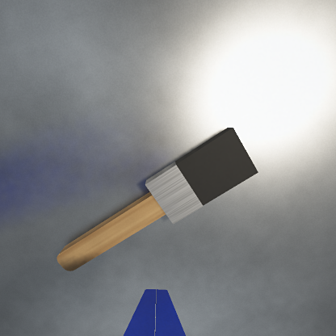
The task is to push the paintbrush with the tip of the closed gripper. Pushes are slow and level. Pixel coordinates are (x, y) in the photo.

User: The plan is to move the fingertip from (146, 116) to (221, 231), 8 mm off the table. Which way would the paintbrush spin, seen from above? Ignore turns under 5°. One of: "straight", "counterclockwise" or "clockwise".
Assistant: clockwise
